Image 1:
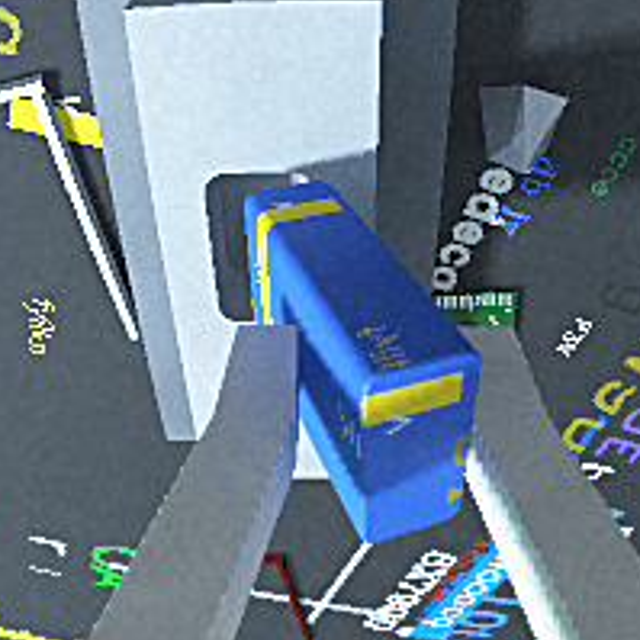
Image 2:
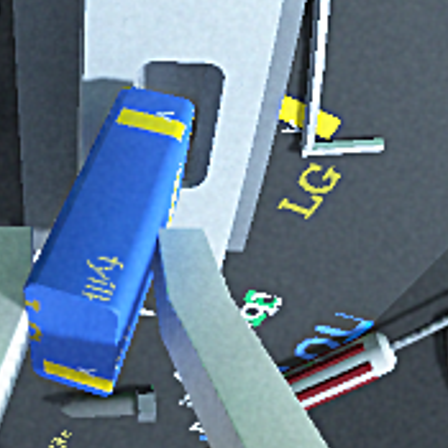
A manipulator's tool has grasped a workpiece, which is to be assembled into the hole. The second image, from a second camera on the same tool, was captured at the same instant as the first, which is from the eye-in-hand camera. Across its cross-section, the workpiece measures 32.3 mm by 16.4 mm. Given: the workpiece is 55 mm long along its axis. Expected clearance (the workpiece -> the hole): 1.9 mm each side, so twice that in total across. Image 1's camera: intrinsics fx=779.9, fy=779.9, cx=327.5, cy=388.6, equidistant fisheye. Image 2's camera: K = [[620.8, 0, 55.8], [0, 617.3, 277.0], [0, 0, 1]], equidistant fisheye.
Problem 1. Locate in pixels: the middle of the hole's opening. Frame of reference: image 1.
(262, 252)
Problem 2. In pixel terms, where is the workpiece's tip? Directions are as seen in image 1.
(291, 262)
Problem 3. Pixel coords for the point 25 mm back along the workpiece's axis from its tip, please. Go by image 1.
(339, 335)
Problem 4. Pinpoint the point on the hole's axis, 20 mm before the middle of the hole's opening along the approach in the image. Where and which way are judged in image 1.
(255, 320)
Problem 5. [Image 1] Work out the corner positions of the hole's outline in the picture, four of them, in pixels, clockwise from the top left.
(201, 174), (313, 171), (316, 321), (220, 322)
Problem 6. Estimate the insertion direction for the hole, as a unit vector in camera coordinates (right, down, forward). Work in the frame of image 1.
[0.00, -0.73, 0.69]
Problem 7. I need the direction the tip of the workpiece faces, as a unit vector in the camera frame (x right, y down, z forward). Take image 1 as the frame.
[-0.35, -0.60, 0.72]
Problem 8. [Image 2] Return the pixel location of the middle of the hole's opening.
(173, 129)
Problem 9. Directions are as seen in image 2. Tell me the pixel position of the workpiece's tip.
(151, 147)
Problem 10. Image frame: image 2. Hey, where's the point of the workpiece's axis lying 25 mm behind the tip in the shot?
(120, 225)
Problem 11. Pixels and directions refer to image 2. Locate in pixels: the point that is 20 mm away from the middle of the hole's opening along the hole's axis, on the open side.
(187, 182)
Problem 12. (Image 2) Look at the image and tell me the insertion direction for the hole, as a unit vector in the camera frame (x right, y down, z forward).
[0.00, -0.74, 0.67]
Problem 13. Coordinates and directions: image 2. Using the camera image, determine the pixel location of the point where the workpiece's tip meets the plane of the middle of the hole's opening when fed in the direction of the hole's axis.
(148, 134)
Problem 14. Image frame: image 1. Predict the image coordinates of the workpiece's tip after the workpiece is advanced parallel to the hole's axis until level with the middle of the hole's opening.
(292, 245)
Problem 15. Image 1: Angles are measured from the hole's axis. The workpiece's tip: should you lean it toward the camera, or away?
toward
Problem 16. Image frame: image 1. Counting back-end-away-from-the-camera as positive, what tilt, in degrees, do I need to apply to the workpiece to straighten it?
9 degrees
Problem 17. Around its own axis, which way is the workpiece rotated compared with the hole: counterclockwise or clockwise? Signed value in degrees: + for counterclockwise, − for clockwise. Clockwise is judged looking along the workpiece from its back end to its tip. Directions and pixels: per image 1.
0
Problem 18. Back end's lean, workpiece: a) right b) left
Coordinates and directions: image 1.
a
